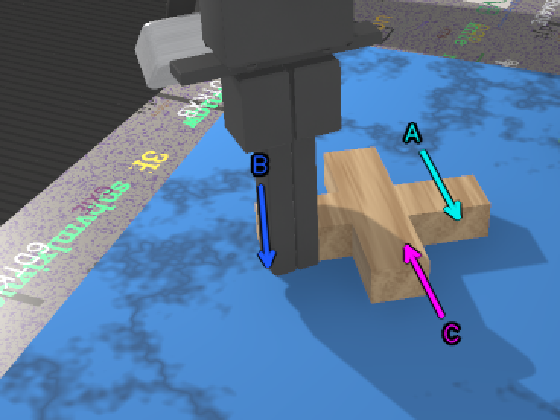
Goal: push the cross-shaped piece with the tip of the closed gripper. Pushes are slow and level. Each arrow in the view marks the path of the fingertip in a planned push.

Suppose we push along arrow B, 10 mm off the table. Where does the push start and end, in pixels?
From (260, 186) to (267, 265)

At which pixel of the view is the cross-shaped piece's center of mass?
(373, 220)

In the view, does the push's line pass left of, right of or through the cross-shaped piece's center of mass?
Left of it

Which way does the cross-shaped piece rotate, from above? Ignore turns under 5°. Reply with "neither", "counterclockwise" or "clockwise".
counterclockwise
